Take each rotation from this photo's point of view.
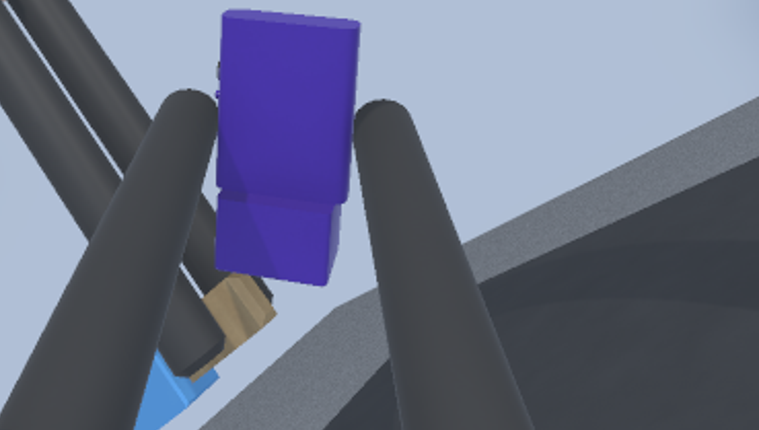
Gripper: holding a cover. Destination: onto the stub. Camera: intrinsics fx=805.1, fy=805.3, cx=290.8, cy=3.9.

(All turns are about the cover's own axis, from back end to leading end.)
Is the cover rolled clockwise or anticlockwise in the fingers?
clockwise
